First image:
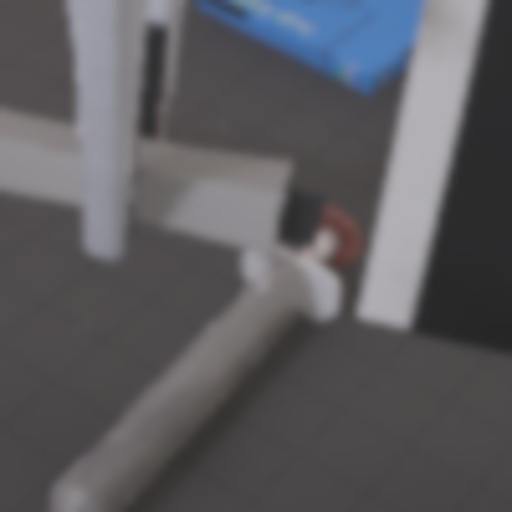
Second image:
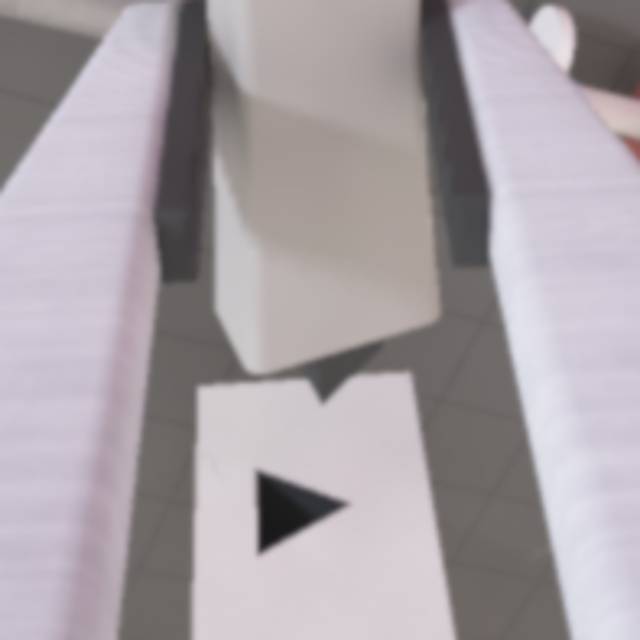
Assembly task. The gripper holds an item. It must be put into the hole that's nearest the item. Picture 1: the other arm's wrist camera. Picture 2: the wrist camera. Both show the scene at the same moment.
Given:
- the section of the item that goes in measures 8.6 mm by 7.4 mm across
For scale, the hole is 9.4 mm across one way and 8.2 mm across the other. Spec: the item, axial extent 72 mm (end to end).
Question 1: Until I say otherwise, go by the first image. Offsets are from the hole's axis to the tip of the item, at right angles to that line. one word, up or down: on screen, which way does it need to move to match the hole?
up
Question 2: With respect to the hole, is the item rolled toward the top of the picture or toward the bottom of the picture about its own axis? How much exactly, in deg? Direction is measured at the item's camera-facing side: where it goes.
up, 18°
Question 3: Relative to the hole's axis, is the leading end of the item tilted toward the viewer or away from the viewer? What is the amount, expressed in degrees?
away, 1°
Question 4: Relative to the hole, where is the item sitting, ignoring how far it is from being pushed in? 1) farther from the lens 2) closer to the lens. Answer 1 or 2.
1
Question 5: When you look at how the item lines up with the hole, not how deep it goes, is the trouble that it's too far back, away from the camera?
Yes
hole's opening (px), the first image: (381,208)
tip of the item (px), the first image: (322,216)
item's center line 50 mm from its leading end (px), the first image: (10,151)
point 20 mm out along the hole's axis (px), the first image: (250,179)
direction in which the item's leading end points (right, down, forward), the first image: [0.96, 0.21, -0.20]
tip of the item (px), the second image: (330,366)
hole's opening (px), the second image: (288,508)
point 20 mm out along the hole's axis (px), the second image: (278,325)
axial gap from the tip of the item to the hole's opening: 8.6 mm
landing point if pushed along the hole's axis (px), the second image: (332,439)
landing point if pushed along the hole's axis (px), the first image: (377,229)
